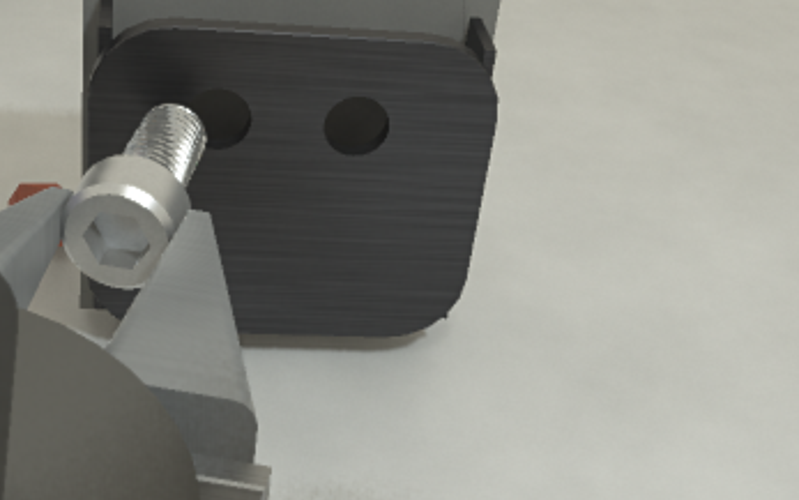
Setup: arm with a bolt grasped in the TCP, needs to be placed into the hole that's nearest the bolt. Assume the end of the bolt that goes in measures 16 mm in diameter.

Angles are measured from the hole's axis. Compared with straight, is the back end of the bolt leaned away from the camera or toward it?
Toward the camera
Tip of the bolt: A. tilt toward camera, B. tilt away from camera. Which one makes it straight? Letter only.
A
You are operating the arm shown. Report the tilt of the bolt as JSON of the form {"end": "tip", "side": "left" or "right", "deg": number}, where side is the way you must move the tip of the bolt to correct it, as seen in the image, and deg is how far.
{"end": "tip", "side": "left", "deg": 14}
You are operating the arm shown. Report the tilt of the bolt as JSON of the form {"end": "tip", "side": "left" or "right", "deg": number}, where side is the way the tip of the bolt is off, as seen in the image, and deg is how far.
{"end": "tip", "side": "right", "deg": 14}
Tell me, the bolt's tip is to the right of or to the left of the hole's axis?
Left
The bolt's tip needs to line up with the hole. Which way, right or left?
Right
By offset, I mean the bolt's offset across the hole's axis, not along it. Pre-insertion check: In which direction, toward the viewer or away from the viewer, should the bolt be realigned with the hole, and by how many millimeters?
Away from the viewer, 3 mm
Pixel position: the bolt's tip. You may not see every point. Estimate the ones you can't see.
[174, 133]
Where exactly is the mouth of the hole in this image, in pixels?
[217, 119]
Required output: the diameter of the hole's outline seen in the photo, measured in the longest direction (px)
68 px
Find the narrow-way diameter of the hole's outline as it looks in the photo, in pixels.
60 px
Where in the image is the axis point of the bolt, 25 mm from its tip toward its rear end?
[147, 182]
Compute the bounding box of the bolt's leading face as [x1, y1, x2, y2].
[143, 105, 204, 161]
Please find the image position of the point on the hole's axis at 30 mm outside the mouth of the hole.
[222, 180]
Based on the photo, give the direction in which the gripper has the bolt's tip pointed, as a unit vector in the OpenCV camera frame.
[0.13, -0.53, 0.84]
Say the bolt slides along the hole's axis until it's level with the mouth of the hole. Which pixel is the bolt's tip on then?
[173, 111]
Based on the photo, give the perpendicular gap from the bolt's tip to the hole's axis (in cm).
1.1 cm
